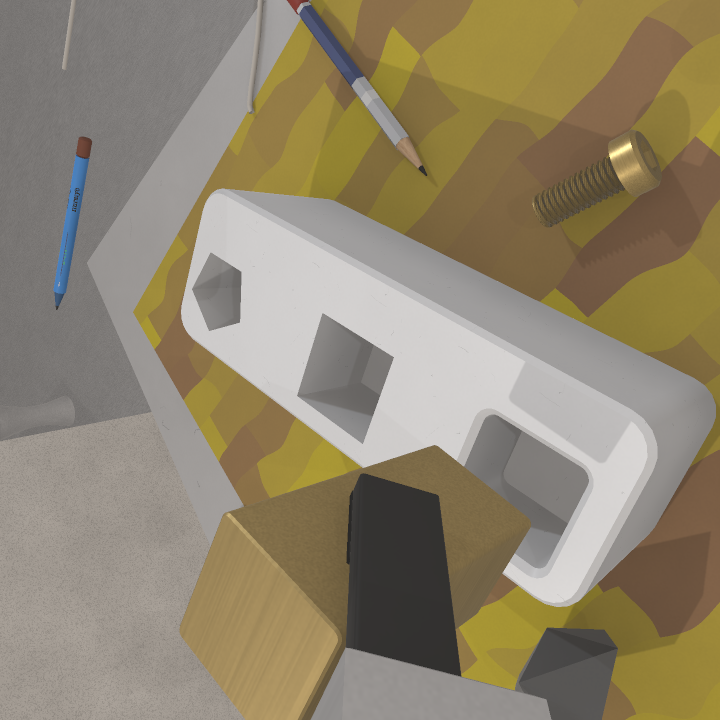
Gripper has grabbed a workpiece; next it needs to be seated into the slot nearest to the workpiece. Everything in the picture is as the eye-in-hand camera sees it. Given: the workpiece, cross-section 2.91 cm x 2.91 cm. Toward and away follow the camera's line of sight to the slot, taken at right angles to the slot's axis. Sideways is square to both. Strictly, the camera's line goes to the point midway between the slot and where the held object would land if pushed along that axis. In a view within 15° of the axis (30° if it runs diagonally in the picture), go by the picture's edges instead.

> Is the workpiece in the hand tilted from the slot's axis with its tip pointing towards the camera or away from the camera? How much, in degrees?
Away, 1°
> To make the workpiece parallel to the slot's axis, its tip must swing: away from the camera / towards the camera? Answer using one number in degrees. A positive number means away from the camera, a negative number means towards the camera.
-1
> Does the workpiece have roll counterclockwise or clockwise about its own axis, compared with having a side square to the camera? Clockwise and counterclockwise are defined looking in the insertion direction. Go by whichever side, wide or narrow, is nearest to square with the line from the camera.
Counterclockwise
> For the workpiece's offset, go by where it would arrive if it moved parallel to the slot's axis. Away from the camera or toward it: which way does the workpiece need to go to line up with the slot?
away
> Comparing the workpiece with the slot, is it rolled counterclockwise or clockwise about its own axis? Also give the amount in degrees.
Clockwise, 4°
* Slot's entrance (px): (511,492)
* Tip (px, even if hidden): (454,528)
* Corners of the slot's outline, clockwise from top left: (484,411), (590,476), (539,576), (444,506)
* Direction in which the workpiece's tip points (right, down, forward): [0.62, -0.08, 0.78]
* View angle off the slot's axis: 32°
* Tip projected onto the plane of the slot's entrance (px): (521,491)
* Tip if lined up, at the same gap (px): (444,529)
